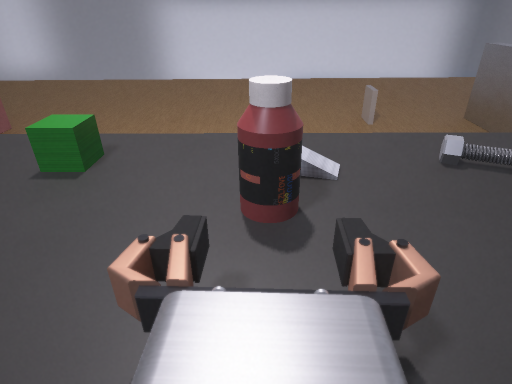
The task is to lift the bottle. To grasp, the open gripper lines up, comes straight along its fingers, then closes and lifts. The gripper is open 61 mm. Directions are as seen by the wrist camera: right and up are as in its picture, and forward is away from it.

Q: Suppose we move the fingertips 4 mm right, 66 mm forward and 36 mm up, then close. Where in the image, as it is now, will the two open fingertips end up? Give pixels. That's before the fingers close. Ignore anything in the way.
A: [227, 167] and [316, 168]

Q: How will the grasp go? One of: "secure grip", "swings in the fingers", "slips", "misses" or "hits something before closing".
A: slips

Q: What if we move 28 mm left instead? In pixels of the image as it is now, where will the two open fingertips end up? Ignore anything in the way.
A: [150, 231] and [275, 233]

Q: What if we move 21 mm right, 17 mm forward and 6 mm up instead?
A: [251, 215] and [366, 217]

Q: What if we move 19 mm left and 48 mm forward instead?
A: [189, 222] and [285, 223]

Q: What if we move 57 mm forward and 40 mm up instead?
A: [220, 160] and [313, 161]
